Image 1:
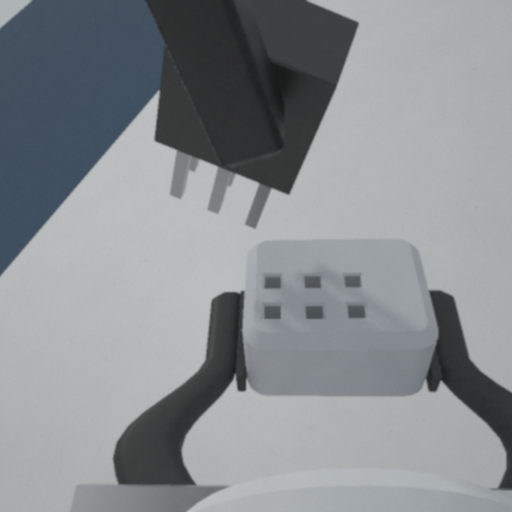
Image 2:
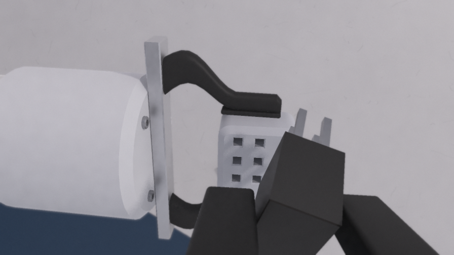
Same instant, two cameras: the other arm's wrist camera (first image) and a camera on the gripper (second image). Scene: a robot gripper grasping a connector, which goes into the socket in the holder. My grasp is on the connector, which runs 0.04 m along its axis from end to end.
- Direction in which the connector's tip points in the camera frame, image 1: [-0.23, 0.50, 0.84]
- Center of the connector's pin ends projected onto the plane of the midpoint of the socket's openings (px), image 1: (225, 236)
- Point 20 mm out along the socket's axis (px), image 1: (316, 215)

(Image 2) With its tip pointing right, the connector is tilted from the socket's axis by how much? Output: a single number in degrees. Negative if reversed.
15

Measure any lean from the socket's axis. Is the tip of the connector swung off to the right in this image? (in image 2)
Yes.
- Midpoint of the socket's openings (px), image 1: (313, 295)

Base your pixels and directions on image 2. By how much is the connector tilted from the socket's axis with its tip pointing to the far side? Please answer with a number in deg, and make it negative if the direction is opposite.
-14

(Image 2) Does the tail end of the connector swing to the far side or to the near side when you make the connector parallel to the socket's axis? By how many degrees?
Near side, 14°
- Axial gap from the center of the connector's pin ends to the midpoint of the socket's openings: 11.4 mm

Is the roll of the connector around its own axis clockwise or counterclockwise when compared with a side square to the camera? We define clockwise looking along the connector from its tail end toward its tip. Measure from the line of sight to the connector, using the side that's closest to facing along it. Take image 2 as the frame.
Clockwise

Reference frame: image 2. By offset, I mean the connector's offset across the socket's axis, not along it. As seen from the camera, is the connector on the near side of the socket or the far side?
near
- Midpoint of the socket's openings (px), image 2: (247, 161)

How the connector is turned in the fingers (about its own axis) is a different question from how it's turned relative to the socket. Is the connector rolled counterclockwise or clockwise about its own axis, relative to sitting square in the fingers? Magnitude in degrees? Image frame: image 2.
Clockwise, 13°
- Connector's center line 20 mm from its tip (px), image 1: (241, 121)
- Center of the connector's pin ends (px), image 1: (221, 194)
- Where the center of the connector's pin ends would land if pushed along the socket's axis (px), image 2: (300, 119)
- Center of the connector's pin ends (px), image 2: (304, 133)

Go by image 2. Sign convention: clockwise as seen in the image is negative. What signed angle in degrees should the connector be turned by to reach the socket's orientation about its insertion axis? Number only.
14

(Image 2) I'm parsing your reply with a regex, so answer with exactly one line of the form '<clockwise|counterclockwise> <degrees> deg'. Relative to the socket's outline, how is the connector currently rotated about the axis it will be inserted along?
clockwise 14 deg
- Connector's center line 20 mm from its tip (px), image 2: (296, 179)

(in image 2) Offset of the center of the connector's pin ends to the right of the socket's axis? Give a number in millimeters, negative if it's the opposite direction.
21.0
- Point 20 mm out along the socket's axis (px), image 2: (247, 192)

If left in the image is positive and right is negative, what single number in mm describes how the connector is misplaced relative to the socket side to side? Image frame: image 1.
+17.5 mm

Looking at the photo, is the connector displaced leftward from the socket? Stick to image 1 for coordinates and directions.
Yes
